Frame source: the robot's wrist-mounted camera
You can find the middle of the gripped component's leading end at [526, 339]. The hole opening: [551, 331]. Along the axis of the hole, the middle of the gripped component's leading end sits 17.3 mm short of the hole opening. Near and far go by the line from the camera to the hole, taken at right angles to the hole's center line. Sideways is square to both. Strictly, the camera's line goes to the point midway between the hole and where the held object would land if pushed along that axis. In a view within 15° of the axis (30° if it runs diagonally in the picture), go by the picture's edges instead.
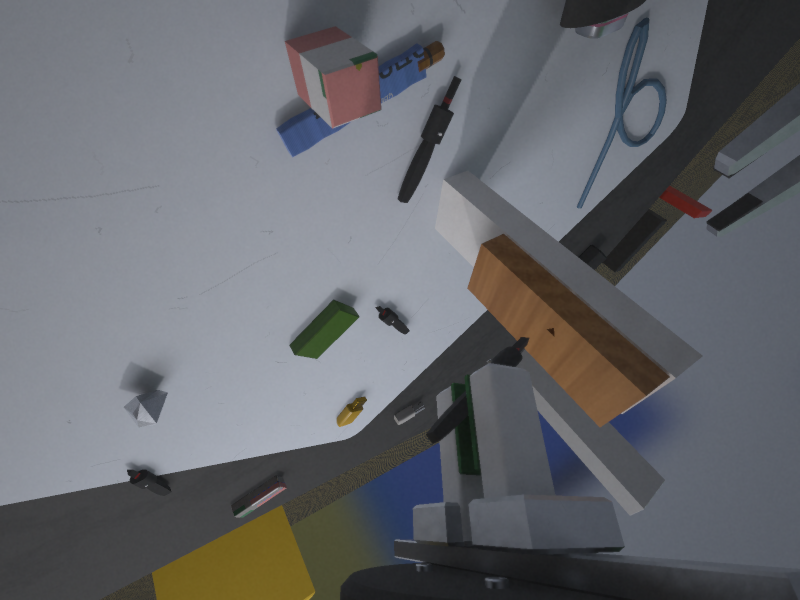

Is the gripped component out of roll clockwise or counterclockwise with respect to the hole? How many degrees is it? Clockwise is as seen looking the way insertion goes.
Hard to tell from this view: somewhere between 35.0 deg clockwise and 5.0 deg counterclockwise. I'd look again from closer, or from another side.
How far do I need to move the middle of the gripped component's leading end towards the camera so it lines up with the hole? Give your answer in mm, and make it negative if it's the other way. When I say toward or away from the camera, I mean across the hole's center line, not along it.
-6.7
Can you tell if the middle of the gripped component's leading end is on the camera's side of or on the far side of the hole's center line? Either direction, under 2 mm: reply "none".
Camera's side
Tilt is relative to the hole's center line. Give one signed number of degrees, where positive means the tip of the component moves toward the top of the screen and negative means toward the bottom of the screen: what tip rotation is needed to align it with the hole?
-10.1
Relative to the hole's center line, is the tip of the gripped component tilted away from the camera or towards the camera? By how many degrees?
Away, 13.8 deg
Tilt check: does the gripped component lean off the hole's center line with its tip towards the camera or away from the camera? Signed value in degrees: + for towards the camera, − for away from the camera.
-13.8
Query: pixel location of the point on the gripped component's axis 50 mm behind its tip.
[449, 420]
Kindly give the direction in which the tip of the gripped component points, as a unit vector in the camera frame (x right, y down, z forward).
[0.69, -0.43, 0.59]
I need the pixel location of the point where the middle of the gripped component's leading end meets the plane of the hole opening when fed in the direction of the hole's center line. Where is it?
[557, 320]
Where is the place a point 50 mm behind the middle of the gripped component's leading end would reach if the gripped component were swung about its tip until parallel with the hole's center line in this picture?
[418, 404]
